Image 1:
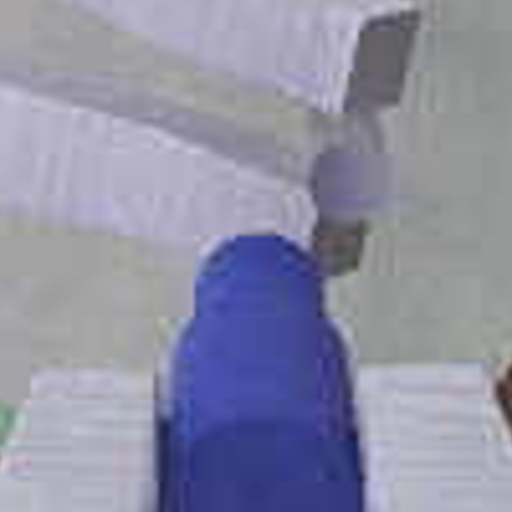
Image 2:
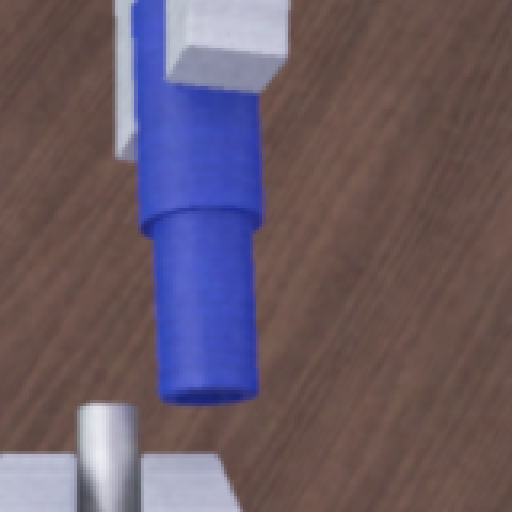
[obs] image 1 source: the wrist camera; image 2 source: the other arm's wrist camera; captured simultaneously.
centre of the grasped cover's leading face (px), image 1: (259, 292)
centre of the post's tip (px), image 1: (350, 182)
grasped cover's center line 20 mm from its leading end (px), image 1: (260, 374)
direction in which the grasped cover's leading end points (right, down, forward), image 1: [-0.03, -0.39, 0.92]
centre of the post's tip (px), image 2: (108, 410)
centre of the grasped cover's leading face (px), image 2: (209, 397)
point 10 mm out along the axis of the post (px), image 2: (108, 327)
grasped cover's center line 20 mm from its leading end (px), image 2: (201, 227)
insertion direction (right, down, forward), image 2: [0.00, 1.00, -0.09]
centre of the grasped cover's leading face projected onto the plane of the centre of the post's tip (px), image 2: (209, 401)
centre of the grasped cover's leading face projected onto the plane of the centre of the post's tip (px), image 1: (259, 291)
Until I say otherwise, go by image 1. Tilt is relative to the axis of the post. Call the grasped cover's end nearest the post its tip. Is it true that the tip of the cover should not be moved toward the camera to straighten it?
No
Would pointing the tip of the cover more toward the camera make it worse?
No
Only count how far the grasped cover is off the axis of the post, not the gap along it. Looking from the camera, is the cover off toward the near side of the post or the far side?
Far side
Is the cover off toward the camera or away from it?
away
